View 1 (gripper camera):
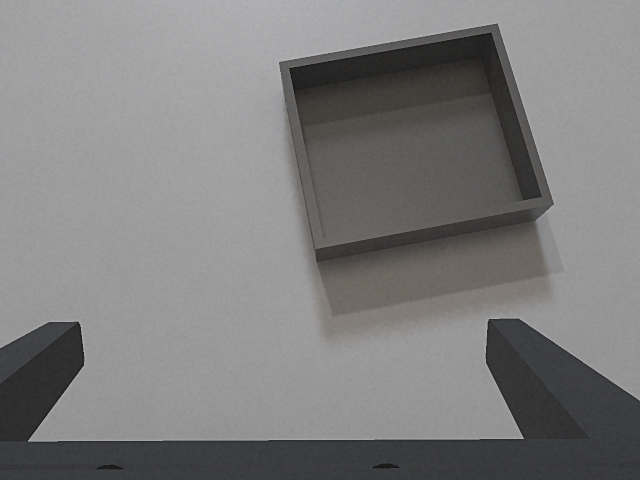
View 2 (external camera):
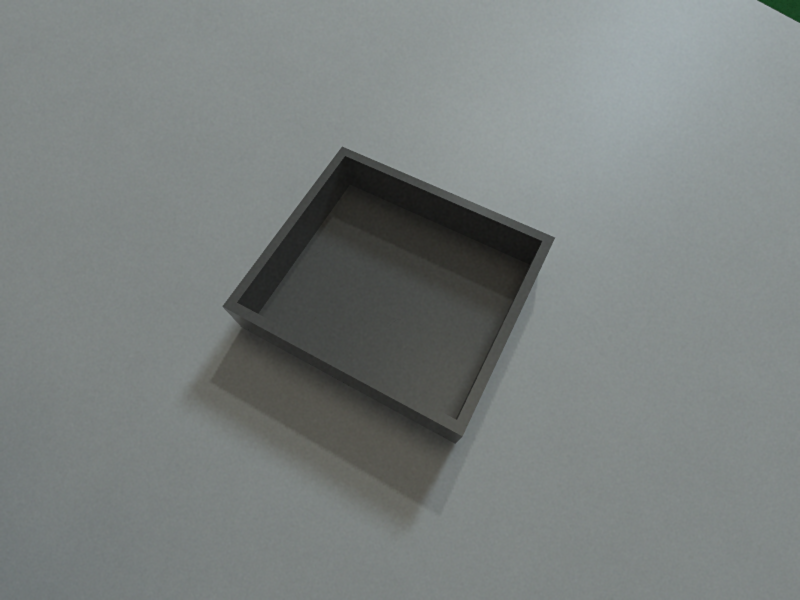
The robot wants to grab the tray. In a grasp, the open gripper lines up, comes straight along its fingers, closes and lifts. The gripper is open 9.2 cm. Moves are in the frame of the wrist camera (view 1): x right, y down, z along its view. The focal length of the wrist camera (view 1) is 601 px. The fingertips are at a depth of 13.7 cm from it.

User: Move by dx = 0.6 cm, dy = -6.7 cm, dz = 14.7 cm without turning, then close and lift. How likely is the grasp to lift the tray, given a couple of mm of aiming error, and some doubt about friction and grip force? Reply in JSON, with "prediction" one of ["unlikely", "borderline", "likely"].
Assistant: {"prediction": "unlikely"}
